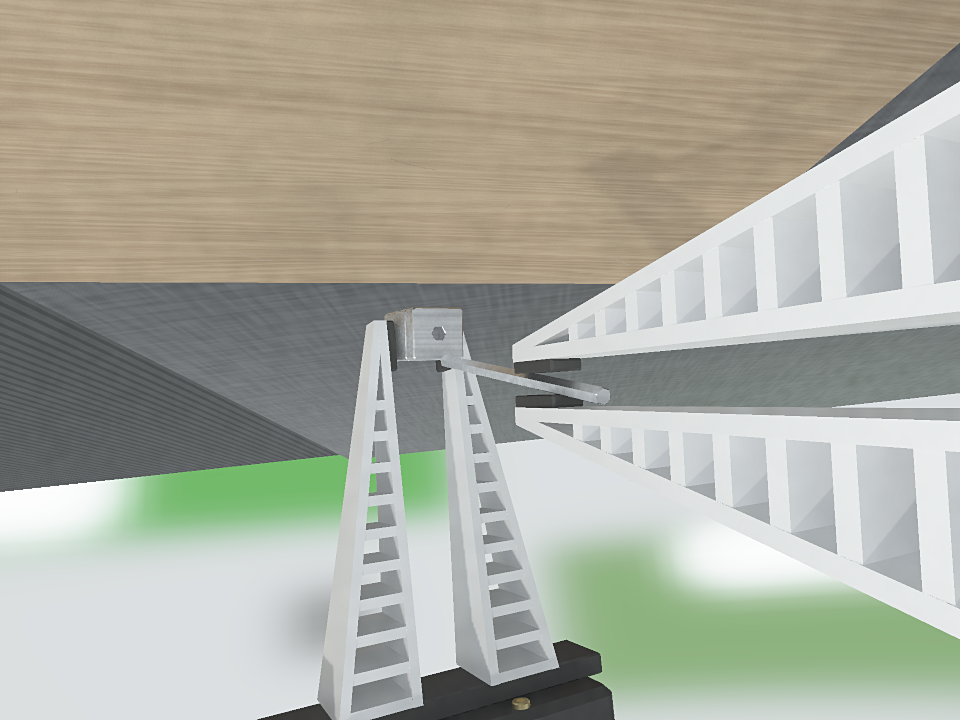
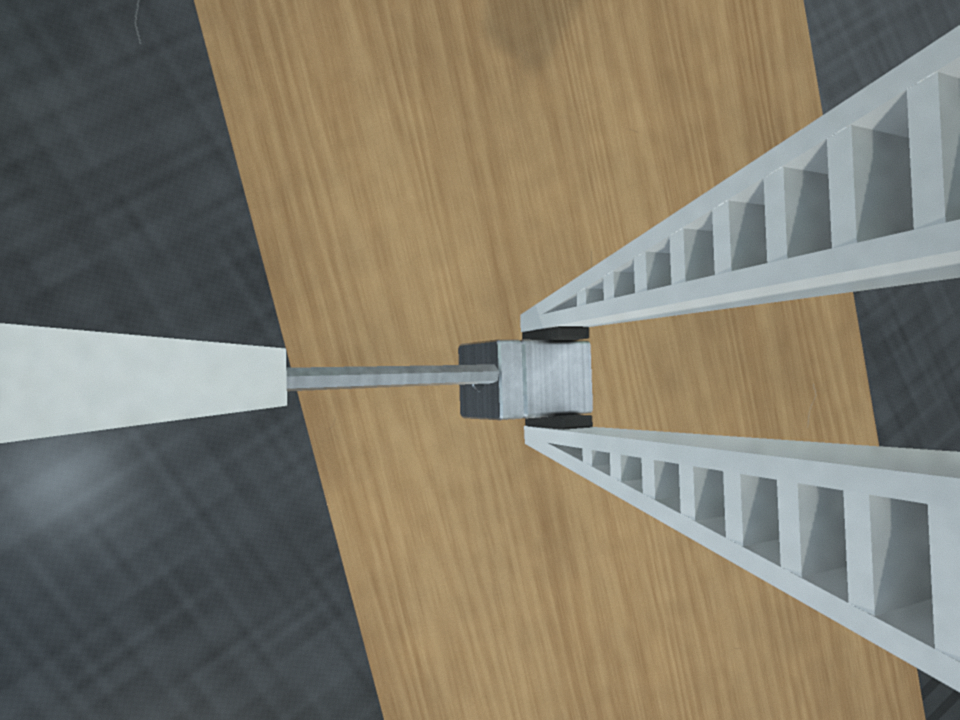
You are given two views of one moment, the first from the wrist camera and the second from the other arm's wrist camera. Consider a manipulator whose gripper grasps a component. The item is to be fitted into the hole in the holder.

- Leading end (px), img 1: (445, 361)
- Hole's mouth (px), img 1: (438, 333)
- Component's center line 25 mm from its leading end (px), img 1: (489, 370)
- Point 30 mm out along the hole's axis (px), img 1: (491, 326)
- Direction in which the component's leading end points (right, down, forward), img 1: [-0.45, -0.10, 0.89]
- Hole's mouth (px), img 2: (478, 380)
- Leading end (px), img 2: (493, 373)
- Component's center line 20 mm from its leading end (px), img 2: (401, 376)
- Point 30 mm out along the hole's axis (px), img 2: (330, 385)
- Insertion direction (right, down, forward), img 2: [0.83, -0.01, 0.56]
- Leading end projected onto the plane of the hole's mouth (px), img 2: (501, 373)
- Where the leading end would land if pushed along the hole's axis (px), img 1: (443, 361)
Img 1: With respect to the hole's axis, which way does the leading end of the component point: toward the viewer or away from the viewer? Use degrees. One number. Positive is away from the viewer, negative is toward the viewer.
1
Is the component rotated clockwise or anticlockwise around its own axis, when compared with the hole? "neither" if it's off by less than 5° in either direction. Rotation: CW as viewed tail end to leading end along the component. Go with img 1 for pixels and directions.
Clockwise
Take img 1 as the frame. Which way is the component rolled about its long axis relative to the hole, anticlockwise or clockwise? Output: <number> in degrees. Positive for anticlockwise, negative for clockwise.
-17
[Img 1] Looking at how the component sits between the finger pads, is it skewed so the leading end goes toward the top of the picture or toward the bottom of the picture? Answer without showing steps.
Up
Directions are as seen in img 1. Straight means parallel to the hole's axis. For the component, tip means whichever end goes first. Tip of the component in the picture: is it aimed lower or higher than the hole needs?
higher
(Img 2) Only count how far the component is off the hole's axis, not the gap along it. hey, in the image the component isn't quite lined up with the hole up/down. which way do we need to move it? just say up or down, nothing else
down
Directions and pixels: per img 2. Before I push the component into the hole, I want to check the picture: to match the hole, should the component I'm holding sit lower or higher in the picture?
lower
